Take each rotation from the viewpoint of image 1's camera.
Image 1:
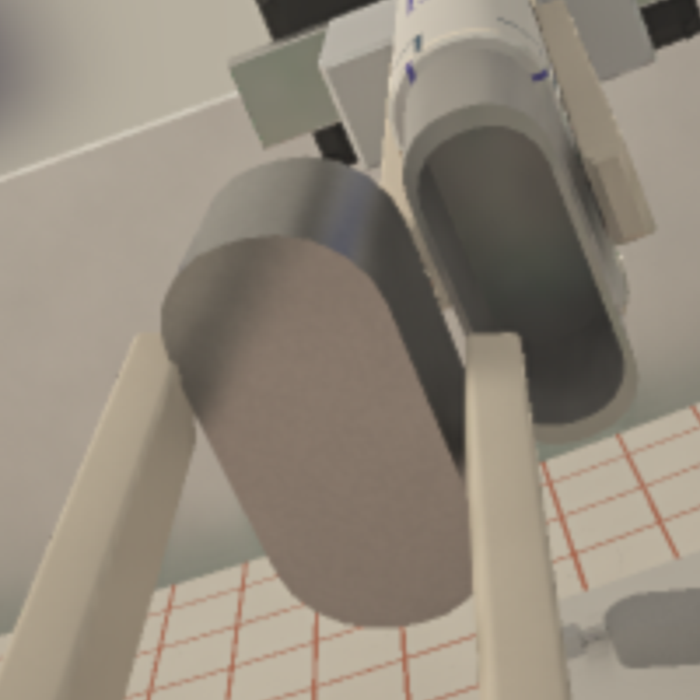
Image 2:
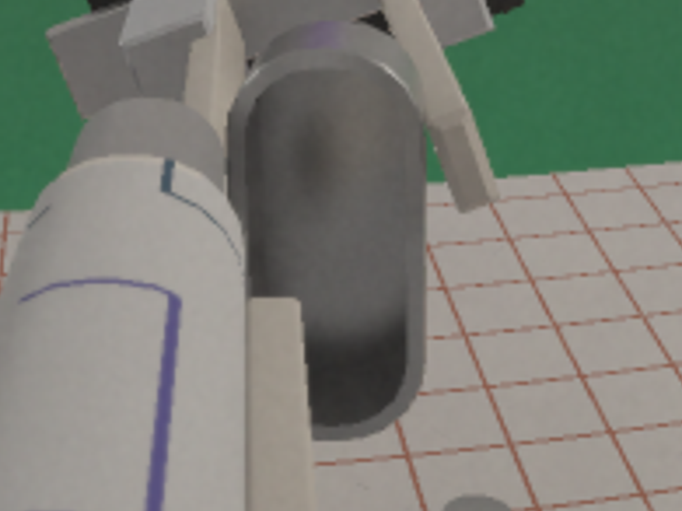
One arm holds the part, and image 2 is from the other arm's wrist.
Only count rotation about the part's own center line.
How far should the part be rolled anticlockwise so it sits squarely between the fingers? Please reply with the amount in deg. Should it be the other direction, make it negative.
-18.9
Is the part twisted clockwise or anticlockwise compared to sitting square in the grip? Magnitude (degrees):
Anticlockwise, 18.9 degrees
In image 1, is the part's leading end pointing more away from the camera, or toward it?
Away
